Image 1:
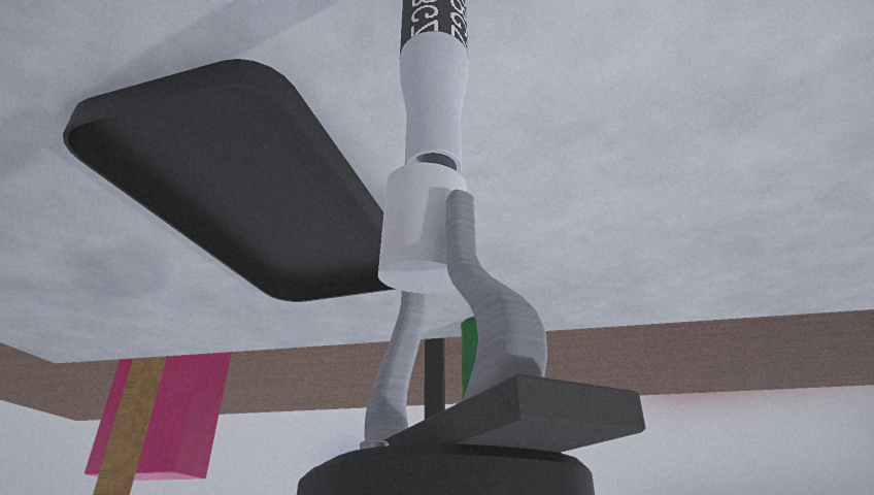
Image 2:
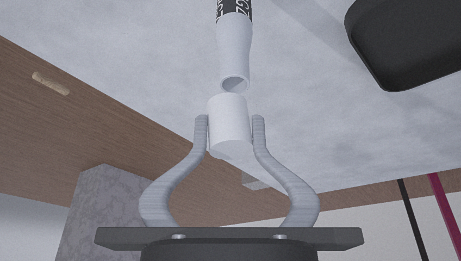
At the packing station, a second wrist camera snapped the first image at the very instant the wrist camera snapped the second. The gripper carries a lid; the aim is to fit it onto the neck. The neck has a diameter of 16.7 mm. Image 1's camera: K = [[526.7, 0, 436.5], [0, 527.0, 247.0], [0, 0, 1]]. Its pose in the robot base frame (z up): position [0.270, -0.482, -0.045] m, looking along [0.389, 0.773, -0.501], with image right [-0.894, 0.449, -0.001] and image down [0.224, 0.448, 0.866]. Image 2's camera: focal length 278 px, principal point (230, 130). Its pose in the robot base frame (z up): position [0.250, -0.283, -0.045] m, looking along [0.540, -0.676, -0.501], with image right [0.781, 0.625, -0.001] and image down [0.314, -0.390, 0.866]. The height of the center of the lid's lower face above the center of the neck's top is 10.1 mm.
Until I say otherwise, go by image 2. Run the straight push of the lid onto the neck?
No. Swing the lid's back end 5 degrees left, pivoting on its leading end. Move the lid 4.3 mm right and 3.9 mm closer to the camera. Then push it straight on.
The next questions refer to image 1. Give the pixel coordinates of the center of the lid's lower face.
(426, 184)
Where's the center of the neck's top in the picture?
(433, 168)
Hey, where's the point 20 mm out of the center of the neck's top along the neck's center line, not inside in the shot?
(432, 226)
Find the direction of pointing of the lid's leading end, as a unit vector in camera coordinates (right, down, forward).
[0.04, -0.90, 0.43]
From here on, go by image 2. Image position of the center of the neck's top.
(234, 85)
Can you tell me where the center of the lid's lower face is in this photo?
(226, 104)
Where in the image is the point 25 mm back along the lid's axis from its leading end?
(230, 146)
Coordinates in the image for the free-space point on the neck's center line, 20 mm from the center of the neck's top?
(234, 116)
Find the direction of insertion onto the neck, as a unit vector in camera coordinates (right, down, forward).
[0.00, -0.87, 0.50]
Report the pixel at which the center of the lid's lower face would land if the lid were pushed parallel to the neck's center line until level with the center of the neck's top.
(226, 89)
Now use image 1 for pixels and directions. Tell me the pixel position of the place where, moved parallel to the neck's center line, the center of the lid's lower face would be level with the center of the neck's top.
(426, 155)
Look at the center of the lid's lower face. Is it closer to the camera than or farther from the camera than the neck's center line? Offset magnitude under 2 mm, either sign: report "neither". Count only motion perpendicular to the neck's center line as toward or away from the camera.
Closer
